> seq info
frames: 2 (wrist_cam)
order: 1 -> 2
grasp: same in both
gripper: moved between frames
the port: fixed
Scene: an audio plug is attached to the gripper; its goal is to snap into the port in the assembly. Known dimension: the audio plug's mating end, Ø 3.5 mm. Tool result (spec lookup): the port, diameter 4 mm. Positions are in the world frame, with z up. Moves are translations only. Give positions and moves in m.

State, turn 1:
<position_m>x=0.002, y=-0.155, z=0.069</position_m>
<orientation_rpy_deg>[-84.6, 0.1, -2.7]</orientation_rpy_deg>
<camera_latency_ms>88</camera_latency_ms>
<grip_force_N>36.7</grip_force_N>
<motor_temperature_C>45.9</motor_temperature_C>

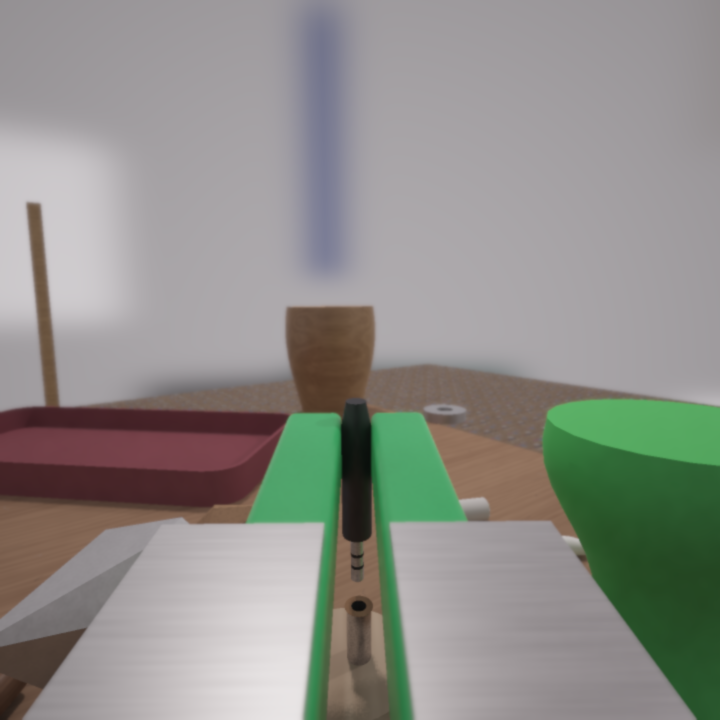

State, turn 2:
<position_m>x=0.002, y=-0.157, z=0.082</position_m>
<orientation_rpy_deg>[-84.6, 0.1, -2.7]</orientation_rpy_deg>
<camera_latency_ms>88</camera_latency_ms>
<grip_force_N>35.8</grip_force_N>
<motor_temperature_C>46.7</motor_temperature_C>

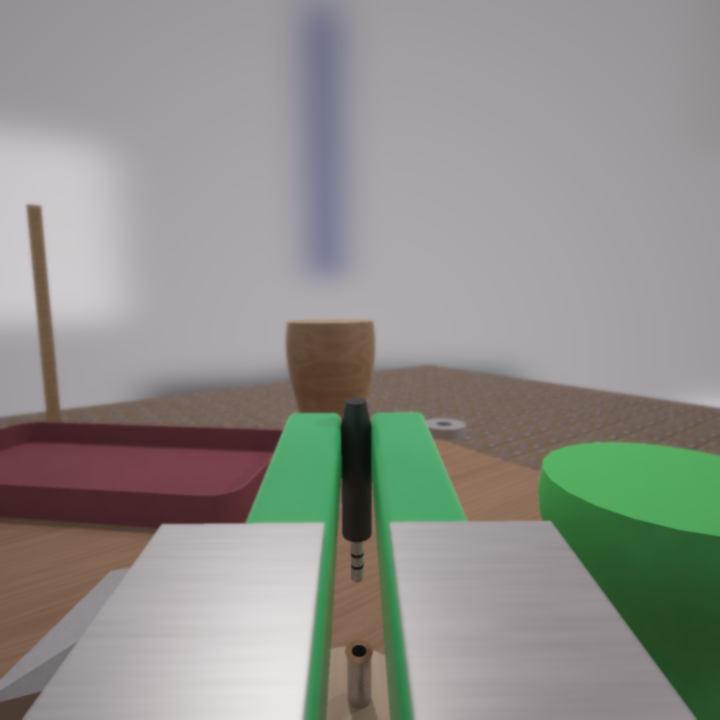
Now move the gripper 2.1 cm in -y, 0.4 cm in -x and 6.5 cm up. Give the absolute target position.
x=-0.002, y=-0.178, z=0.147
